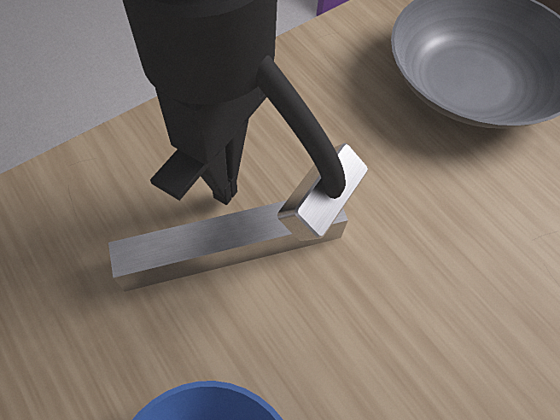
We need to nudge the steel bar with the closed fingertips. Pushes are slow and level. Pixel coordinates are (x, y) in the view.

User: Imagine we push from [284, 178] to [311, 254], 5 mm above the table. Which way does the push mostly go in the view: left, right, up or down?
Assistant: down

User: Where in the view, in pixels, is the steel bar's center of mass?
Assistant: [230, 240]

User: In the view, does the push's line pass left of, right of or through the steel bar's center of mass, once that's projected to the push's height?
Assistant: Right of it

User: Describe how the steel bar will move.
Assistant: It slides, and turns clockwise by about 30° (seen from above).
